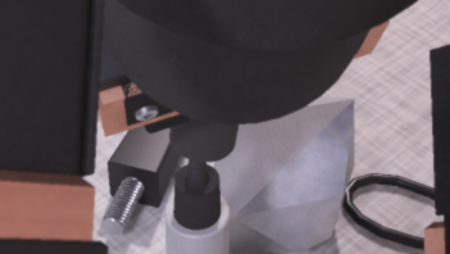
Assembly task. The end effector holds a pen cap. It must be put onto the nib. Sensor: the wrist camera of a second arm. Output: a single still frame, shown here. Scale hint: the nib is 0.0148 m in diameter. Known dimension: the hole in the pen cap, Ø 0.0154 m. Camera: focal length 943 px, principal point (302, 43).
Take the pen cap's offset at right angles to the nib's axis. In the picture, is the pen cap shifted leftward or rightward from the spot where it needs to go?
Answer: It's shifted rightward.
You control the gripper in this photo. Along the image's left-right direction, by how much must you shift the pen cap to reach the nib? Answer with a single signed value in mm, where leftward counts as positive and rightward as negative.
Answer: +1.5 mm
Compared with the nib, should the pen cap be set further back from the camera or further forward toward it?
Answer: Further back
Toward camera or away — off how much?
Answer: 2.9 mm toward the camera.
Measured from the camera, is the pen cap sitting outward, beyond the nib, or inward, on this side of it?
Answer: Inward
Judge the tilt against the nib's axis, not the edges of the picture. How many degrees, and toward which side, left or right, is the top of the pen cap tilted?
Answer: 6 degrees, right
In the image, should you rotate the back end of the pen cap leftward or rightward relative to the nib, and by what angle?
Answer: Leftward, 6°
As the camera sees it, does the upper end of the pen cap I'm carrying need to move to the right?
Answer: No
